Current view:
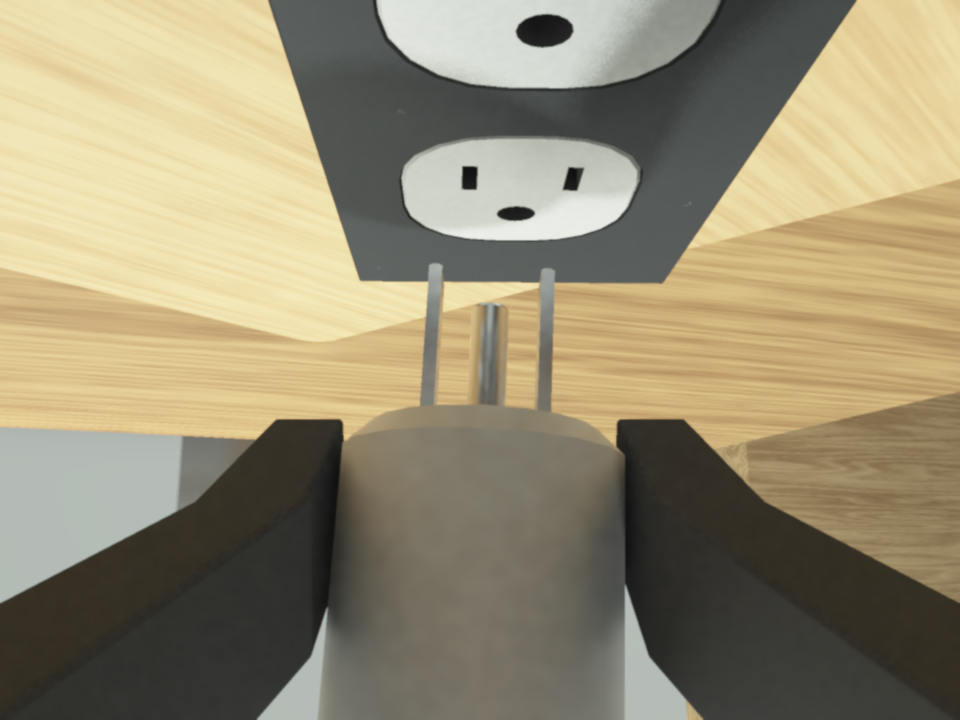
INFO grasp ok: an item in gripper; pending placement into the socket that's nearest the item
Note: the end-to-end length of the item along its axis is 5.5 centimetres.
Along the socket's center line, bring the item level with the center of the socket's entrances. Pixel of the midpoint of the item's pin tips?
(490, 186)

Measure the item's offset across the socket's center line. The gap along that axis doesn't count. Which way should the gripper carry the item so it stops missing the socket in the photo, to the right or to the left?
It should carry it to the right.

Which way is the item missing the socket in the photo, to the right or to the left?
It's missing it to the left.

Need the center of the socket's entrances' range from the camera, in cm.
11.9 cm

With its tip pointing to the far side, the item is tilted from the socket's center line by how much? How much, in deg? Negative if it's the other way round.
3

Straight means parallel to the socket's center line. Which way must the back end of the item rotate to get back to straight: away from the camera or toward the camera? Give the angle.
Away from the camera, 3°

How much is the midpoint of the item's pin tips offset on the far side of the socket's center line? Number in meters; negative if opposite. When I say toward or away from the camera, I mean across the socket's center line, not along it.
-0.003

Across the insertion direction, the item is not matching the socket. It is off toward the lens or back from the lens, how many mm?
Toward the lens, 3 mm.

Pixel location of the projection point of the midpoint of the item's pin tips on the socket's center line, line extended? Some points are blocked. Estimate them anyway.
(519, 297)

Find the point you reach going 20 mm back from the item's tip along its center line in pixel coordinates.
(483, 453)

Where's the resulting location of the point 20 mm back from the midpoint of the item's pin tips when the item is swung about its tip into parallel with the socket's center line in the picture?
(491, 454)

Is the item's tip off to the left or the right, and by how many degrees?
The right, 3°

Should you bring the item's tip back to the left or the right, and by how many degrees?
The left, 3°

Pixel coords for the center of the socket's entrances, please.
(518, 195)

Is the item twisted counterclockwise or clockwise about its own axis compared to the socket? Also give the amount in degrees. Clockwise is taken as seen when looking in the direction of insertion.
1 degree counterclockwise

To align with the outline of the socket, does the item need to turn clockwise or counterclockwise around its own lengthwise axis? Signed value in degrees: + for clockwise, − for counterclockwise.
1

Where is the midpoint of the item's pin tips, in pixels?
(491, 290)

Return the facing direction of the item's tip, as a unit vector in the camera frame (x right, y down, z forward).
[0.05, -0.96, 0.28]

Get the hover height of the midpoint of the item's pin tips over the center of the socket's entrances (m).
0.014
